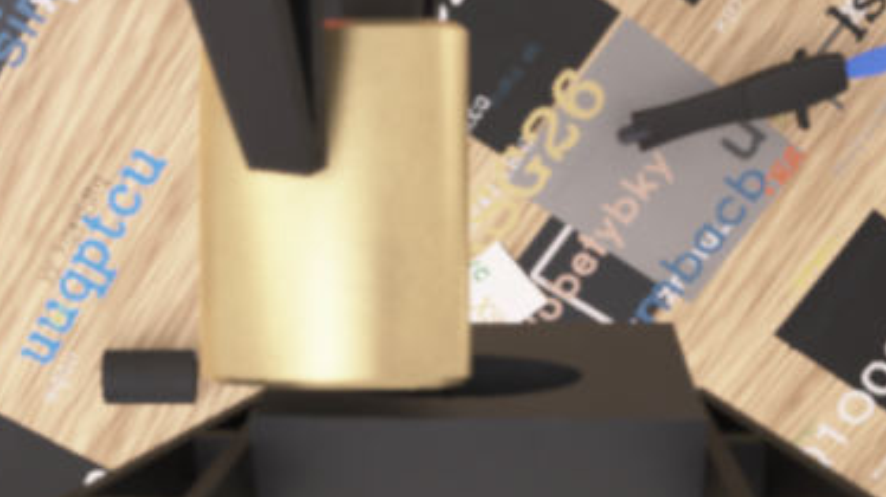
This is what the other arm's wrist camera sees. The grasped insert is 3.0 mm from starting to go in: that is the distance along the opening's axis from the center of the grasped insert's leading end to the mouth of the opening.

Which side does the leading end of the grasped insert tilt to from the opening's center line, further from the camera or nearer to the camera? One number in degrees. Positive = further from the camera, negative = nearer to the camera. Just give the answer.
-17
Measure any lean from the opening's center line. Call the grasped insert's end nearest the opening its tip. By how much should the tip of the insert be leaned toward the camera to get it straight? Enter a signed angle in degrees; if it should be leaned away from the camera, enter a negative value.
-17°
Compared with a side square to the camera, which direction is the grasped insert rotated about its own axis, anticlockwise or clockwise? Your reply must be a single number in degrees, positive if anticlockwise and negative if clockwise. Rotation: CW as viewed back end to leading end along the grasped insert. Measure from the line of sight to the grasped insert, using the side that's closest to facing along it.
-17
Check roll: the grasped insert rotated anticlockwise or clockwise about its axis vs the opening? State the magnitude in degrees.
7° clockwise
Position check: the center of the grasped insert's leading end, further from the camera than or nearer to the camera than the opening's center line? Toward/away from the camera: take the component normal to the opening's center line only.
Nearer
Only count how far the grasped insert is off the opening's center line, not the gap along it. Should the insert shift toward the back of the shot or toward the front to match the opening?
Toward the back
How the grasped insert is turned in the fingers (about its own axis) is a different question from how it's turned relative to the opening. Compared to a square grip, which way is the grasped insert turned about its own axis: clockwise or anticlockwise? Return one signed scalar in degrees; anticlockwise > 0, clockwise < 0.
19
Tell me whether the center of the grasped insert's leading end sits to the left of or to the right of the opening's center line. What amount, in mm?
16 mm left
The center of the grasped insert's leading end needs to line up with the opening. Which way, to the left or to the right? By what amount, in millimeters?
16 mm right
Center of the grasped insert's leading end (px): (332, 383)
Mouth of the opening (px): (448, 375)
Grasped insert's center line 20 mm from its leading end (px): (330, 233)
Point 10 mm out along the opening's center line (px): (447, 308)
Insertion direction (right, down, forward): [0.00, 0.95, 0.31]
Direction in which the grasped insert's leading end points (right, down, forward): [0.01, 1.00, 0.02]
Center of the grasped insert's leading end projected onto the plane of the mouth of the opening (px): (334, 403)
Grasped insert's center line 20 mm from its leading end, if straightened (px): (324, 239)
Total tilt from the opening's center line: 17°
